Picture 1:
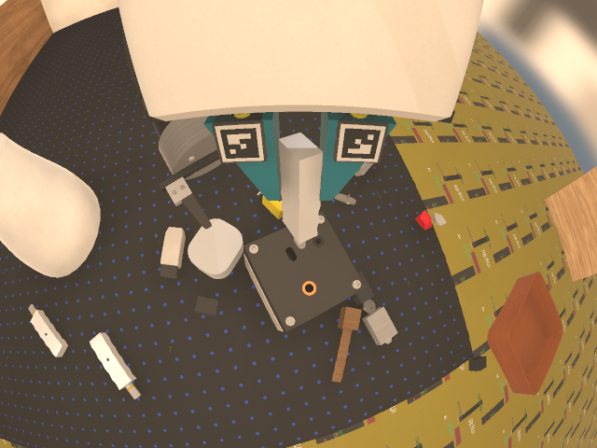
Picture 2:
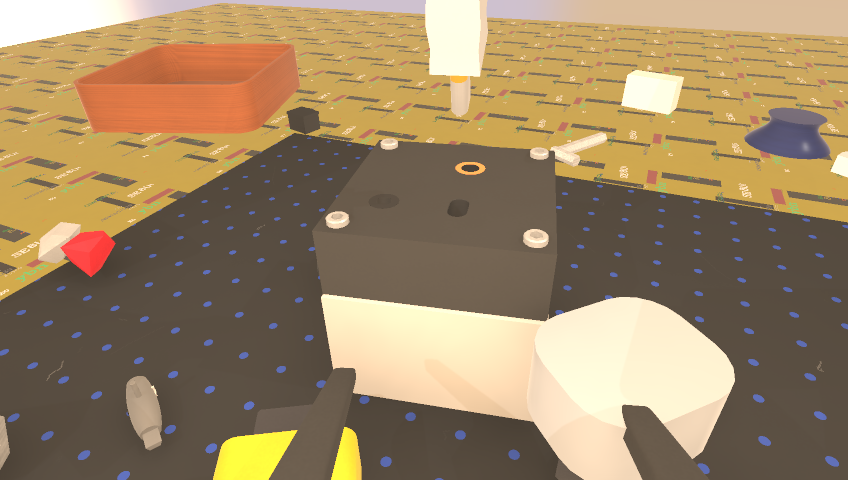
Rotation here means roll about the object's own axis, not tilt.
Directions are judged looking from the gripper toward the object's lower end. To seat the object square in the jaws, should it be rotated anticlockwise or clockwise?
clockwise
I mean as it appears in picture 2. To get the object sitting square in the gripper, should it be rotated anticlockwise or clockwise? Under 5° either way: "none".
clockwise
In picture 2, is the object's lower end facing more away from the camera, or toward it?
away
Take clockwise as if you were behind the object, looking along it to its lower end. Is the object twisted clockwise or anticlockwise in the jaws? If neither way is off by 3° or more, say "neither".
anticlockwise
